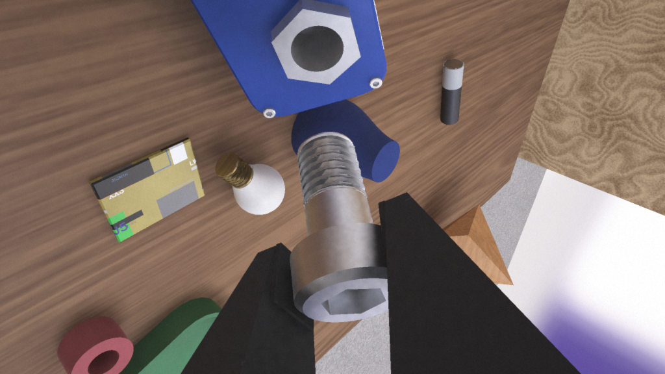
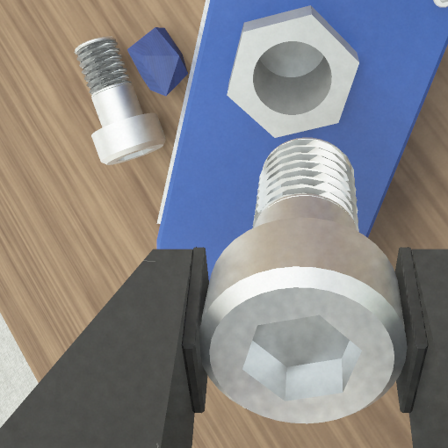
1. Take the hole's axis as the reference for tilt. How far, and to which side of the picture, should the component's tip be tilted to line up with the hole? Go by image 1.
3° to the right
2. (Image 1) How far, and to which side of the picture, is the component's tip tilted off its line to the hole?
3° to the left
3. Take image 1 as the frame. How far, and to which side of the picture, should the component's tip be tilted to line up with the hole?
3° to the right
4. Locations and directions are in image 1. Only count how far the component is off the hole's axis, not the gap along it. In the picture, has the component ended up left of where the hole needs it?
Yes
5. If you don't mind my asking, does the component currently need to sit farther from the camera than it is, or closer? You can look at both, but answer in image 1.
closer
